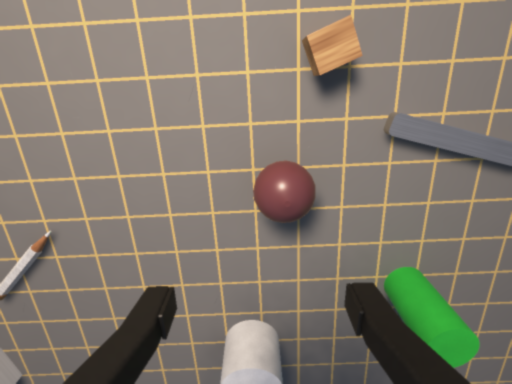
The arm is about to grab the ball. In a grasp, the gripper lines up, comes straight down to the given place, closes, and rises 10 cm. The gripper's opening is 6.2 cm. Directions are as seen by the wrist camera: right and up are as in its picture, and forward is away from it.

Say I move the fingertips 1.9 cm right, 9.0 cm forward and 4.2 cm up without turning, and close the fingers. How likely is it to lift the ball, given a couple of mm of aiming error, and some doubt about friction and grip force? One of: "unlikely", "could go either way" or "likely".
could go either way

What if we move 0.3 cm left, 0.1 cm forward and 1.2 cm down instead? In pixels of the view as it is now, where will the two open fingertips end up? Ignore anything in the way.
(169, 329) and (336, 326)
